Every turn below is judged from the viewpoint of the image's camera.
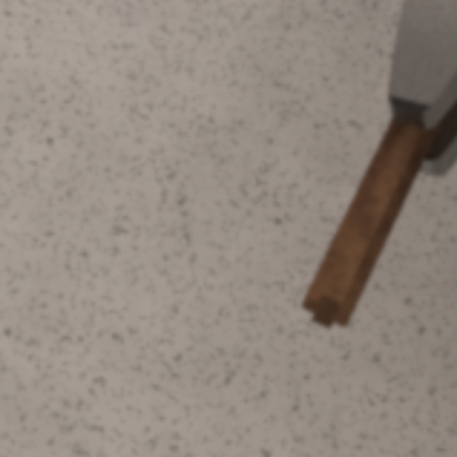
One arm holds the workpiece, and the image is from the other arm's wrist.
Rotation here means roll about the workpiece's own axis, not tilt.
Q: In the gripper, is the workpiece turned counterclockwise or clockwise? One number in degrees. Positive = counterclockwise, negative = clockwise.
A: -17
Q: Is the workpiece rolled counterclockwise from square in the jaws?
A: No
